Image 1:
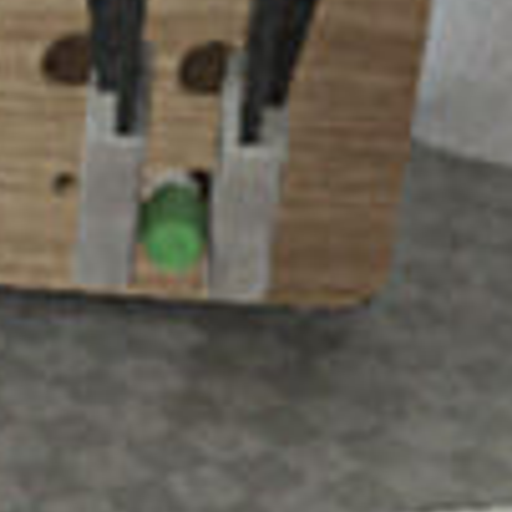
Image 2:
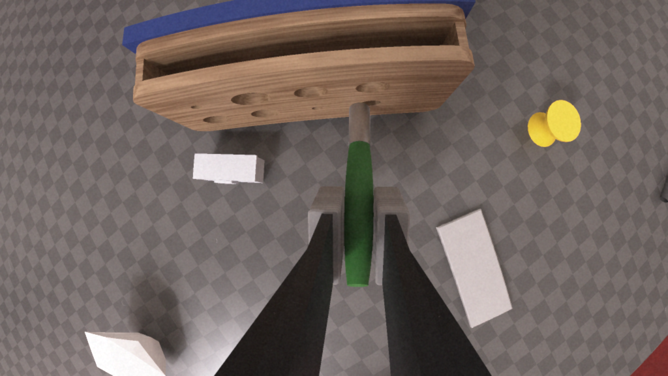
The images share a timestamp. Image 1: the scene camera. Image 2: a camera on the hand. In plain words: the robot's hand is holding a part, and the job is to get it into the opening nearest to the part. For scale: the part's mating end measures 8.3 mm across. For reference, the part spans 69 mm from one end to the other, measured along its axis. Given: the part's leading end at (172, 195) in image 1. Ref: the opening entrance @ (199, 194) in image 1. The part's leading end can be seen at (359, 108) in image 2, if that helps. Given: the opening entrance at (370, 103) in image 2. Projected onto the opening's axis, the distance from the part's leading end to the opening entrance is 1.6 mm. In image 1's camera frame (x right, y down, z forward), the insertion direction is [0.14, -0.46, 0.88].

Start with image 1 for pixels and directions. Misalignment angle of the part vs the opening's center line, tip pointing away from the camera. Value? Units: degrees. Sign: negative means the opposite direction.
22
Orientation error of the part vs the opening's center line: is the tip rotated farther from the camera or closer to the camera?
farther
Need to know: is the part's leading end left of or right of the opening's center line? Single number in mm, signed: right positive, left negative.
-4.3
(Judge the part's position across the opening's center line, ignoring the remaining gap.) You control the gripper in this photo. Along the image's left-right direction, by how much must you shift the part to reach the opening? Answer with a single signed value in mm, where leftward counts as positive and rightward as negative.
-4.3 mm
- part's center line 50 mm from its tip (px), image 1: (173, 231)
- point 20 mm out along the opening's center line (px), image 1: (207, 253)
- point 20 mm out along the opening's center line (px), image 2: (374, 153)
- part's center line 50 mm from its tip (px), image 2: (358, 230)
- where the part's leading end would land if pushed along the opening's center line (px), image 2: (359, 104)
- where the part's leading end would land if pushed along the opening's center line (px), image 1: (171, 191)
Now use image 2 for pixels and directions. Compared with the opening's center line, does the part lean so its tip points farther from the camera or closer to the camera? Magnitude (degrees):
farther, 21 degrees
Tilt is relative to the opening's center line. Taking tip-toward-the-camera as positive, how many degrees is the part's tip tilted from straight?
-21 degrees
